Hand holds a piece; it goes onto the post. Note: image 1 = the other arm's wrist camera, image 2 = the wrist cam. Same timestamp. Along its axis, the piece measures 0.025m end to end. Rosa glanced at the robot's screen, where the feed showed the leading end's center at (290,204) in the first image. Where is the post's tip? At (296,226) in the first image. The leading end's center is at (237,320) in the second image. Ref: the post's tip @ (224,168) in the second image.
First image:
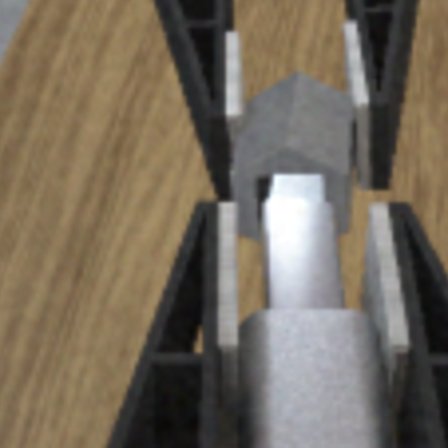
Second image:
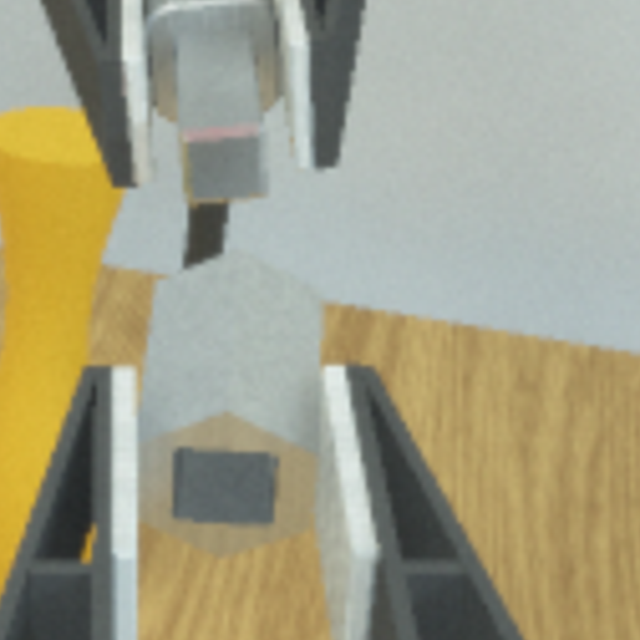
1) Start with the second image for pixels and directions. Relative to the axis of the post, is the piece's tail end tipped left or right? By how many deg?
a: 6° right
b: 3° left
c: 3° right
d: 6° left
d
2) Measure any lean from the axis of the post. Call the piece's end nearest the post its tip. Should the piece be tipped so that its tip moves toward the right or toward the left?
Its tip should move toward the left.
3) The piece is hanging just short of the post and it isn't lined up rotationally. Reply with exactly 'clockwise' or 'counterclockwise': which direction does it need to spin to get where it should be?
counterclockwise
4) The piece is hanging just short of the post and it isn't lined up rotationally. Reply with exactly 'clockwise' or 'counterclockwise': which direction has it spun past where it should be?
clockwise
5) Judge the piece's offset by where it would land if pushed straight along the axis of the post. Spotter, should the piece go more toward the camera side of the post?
Yes
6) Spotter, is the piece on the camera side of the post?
No
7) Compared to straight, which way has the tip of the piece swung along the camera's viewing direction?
Toward the camera
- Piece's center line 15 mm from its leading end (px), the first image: (297,155)
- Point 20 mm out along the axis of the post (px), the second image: (235,266)
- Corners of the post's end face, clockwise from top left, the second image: (186,140), (258,133), (262,196), (192,203)
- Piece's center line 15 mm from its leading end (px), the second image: (229,417)
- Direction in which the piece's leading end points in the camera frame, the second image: [0.11, -0.66, 0.74]
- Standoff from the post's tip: 17.1 mm
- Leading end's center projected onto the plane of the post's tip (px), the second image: (228,235)
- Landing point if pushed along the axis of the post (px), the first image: (295,277)
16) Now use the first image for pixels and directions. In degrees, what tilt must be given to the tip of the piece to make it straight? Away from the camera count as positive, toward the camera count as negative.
+5°
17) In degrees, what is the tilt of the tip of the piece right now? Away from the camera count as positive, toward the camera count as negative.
-5°
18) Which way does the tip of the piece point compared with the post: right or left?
Left
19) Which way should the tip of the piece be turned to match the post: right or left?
Right
